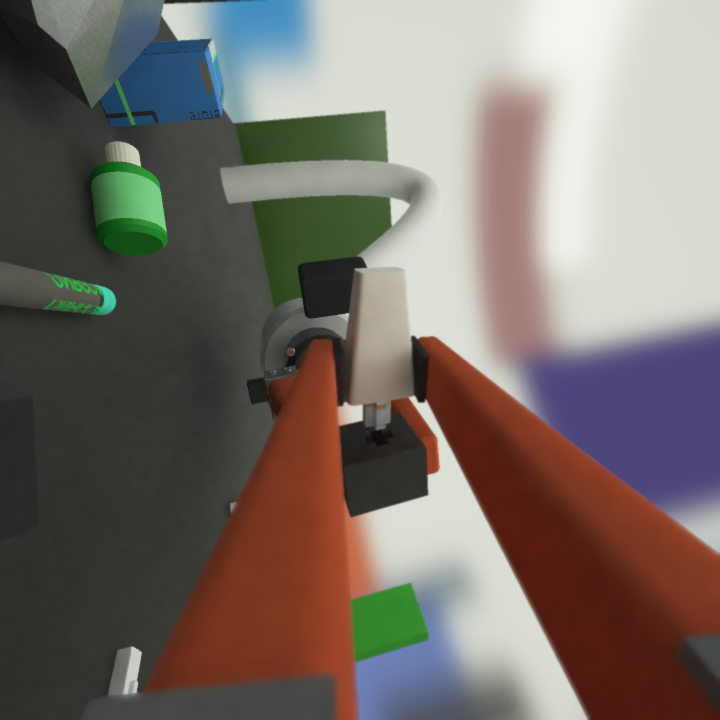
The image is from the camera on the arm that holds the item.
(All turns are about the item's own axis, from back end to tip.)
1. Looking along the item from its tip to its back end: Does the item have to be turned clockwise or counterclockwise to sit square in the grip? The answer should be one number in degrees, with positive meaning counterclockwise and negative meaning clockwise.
12.8
